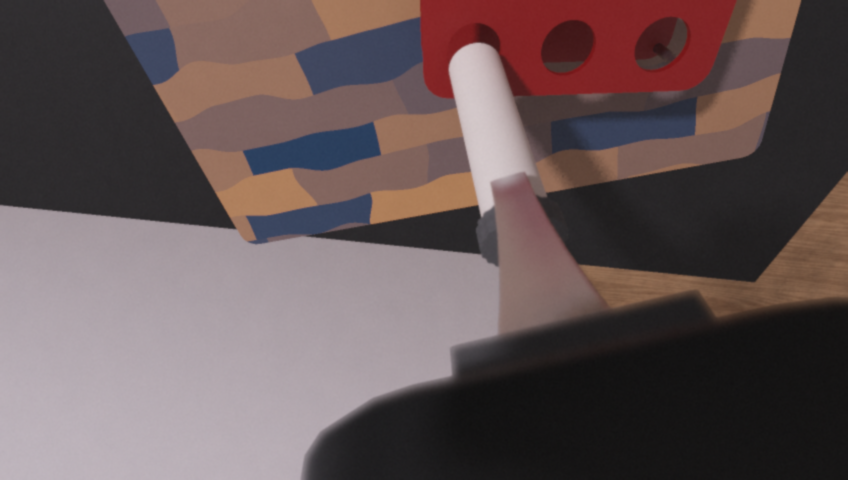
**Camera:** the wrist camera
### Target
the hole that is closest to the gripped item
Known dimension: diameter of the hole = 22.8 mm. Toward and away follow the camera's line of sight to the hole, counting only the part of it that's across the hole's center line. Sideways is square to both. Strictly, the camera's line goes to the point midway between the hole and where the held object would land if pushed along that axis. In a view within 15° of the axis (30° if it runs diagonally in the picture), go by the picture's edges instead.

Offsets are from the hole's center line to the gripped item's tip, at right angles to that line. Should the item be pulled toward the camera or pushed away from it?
pulled
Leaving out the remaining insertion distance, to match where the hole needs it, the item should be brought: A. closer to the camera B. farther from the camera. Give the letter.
A
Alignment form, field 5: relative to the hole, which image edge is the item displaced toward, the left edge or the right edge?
Left edge
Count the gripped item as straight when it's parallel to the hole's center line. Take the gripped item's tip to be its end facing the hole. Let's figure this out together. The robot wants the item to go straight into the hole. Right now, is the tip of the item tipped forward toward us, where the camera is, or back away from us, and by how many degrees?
Forward toward us, 15 degrees.
